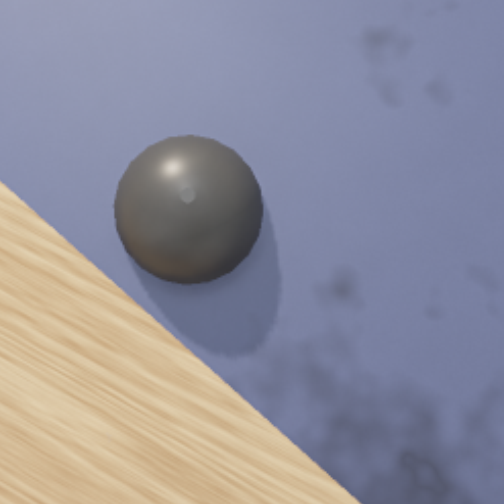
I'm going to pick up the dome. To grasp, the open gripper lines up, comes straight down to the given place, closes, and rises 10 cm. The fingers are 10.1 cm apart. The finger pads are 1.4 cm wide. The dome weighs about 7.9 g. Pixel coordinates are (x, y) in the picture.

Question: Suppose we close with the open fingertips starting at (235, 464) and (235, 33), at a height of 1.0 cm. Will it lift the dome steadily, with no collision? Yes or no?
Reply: No
